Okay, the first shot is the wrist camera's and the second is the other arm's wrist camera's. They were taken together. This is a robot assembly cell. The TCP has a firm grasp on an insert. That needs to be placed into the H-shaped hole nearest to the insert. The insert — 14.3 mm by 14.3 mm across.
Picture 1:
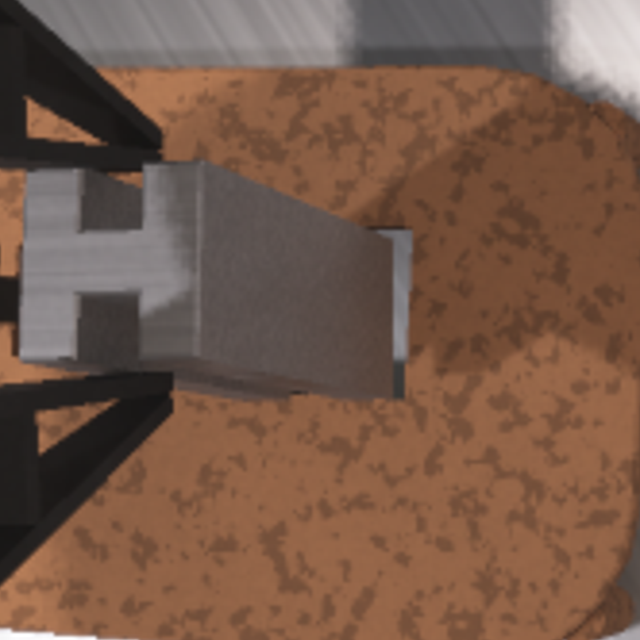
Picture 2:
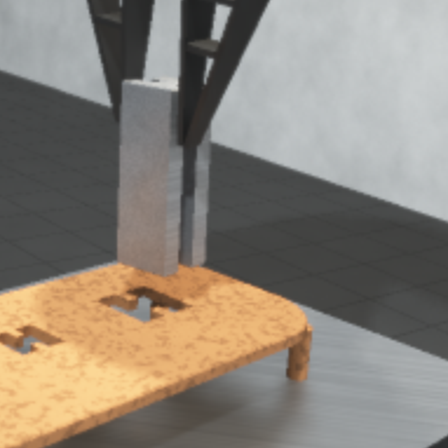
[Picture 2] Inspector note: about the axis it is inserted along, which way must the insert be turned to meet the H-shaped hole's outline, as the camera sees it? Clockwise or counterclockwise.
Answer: clockwise
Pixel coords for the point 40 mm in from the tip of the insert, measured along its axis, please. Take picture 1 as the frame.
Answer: (120, 264)
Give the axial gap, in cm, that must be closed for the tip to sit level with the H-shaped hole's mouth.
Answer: 0.96 cm
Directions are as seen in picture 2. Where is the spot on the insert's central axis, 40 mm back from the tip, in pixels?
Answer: (167, 91)
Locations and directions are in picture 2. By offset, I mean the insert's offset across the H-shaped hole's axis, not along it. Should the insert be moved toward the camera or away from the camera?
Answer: toward the camera
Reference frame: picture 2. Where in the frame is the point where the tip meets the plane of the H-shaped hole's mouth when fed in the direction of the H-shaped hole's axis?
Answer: (157, 302)
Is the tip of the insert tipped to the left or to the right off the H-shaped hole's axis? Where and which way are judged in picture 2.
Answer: right
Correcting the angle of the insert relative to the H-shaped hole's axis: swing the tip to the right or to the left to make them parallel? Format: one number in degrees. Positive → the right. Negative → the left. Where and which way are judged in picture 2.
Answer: -2
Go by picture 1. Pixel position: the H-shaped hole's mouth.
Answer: (326, 310)
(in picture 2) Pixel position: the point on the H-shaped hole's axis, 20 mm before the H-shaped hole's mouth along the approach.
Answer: (150, 220)
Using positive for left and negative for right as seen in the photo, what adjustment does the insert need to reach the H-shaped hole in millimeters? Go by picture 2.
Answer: +3.1 mm
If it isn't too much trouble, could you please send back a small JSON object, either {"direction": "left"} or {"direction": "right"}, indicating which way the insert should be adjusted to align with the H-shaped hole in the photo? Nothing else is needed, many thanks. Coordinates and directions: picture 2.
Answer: {"direction": "left"}
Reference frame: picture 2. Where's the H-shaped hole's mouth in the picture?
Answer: (144, 303)
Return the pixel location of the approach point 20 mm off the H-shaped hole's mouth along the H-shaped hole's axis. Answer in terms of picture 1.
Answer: (245, 294)
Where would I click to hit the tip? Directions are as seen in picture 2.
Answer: (160, 263)
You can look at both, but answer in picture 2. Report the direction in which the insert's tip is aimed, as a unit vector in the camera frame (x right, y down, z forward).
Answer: [-0.04, 0.97, 0.23]
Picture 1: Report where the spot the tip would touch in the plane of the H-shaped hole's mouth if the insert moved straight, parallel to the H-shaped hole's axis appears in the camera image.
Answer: (355, 327)
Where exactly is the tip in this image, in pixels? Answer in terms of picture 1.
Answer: (319, 321)
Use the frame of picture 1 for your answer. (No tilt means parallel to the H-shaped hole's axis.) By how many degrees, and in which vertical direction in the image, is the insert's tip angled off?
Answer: 2° down
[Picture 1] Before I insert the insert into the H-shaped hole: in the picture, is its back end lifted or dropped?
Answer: Lifted
